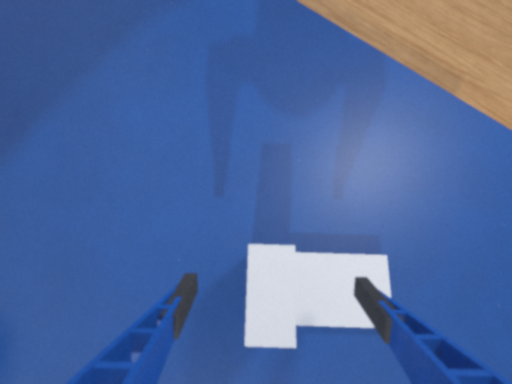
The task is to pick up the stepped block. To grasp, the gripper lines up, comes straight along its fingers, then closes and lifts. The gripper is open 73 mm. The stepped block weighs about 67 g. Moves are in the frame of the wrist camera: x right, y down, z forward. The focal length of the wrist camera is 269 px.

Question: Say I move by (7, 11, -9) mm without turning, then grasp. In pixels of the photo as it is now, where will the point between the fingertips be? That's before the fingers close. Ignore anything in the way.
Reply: (292, 315)

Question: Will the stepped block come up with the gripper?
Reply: Yes
